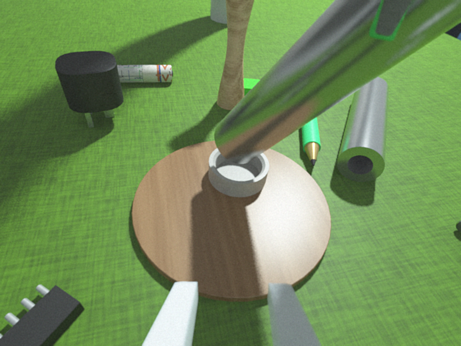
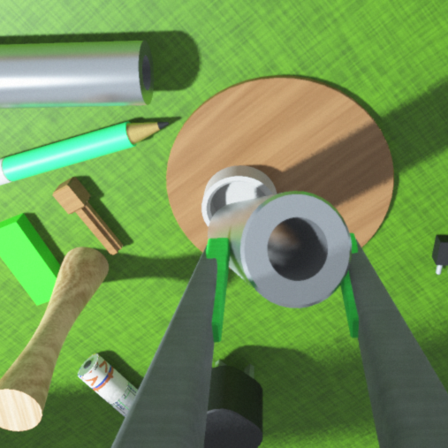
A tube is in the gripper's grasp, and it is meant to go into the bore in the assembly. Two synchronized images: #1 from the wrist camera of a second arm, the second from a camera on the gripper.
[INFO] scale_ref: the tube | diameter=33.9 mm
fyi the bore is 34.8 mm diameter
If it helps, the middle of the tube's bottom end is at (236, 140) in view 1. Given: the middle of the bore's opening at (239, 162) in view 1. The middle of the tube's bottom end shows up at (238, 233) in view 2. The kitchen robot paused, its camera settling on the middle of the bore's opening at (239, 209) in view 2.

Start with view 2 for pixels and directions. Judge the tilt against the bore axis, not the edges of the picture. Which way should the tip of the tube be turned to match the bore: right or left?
Right
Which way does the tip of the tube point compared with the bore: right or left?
Left
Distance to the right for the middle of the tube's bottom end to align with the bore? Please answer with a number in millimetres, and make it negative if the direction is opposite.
-0.4
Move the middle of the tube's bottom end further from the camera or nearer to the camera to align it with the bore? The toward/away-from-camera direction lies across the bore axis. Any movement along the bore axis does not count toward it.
nearer
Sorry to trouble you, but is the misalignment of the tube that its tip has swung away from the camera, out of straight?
Yes
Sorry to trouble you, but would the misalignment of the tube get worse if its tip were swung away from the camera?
Yes
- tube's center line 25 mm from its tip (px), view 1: (255, 124)
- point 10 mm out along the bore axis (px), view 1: (240, 151)
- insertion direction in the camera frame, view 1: [-0.08, 0.72, 0.69]
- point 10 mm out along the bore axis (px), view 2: (238, 219)
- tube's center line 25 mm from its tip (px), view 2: (244, 234)
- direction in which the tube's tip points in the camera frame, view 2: [-0.16, 0.16, 0.97]
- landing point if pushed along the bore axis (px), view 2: (239, 215)
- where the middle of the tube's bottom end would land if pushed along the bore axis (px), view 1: (234, 160)
